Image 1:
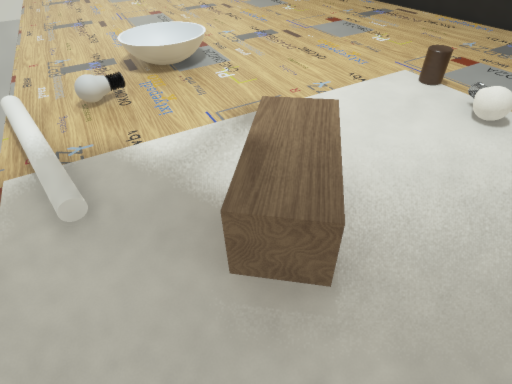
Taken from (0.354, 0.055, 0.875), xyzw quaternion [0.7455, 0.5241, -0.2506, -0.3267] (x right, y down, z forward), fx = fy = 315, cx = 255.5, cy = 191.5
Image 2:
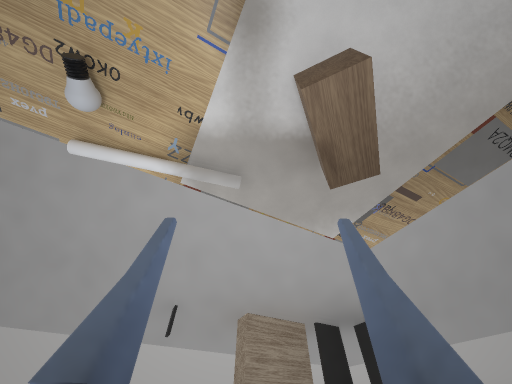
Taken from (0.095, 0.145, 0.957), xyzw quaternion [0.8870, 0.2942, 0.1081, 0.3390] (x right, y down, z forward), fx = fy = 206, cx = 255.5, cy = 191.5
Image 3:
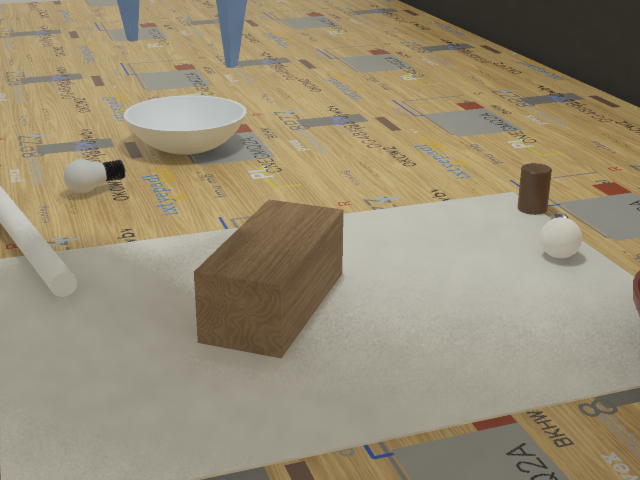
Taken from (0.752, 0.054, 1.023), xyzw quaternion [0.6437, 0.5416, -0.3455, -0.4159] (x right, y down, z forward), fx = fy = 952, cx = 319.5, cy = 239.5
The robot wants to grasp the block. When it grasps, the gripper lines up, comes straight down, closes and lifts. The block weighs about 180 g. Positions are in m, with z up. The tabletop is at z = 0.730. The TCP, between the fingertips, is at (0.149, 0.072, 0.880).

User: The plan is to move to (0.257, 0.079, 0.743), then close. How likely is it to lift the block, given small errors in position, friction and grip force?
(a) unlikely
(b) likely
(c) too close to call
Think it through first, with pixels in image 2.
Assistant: Open fingertips: (292, 167) and (366, 167)
Their height above the table: 0.013 m
Way in: clear.
The fingers overlap it by 0.035 m from their tips.
They meet a corner or a slope.
That's too steep for friction to hold.
Answer: a
